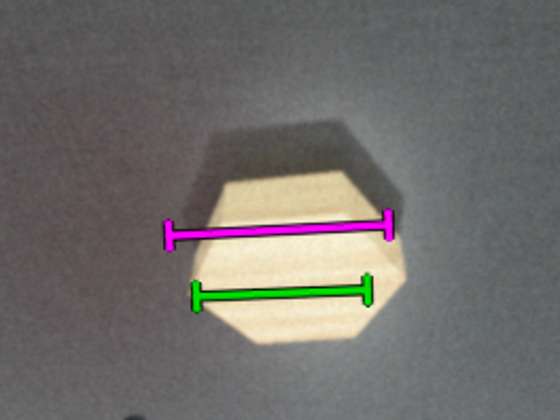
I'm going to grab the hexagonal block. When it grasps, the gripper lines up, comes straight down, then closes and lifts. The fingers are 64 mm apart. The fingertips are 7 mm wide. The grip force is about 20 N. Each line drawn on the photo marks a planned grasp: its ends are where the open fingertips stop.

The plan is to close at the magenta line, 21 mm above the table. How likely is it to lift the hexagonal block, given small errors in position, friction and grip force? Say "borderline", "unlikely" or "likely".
unlikely
